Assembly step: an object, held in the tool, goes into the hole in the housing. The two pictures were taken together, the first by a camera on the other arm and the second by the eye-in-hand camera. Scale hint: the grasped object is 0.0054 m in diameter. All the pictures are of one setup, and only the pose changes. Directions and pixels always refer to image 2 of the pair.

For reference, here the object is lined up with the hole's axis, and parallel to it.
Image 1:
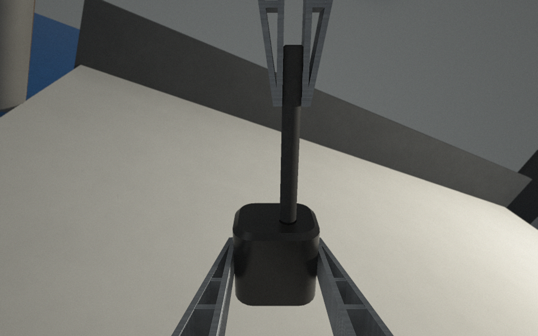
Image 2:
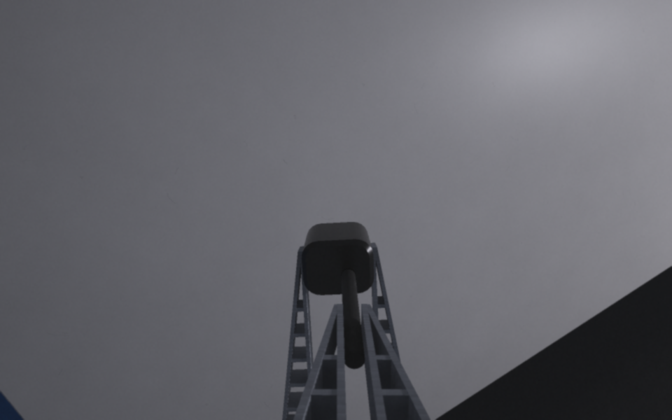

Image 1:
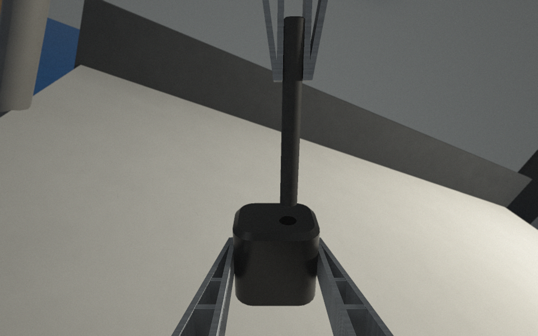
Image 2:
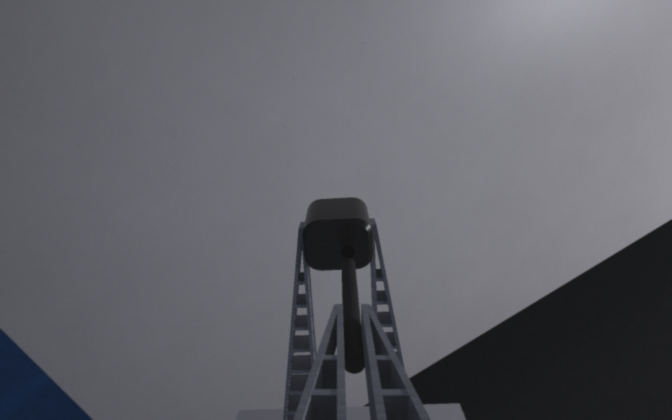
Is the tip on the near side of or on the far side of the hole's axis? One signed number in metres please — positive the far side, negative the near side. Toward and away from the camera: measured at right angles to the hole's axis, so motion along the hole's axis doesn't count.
0.001

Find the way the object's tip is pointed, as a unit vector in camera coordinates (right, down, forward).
[0.02, -0.34, 0.94]

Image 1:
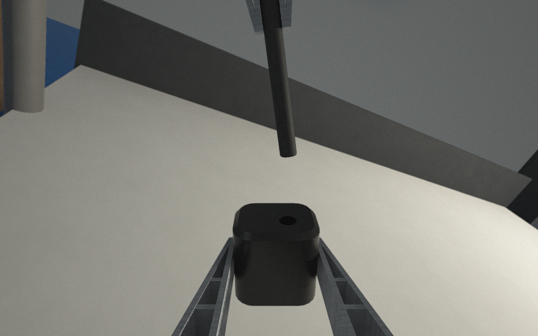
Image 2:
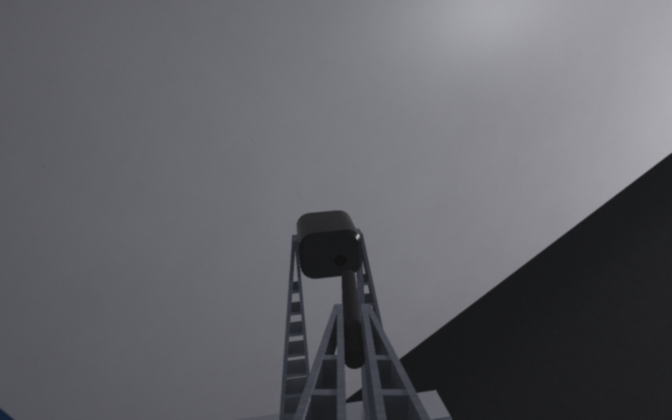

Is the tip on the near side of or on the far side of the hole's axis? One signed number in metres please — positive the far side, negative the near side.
-0.004

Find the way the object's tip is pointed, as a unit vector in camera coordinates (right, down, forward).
[0.02, -0.22, 0.97]
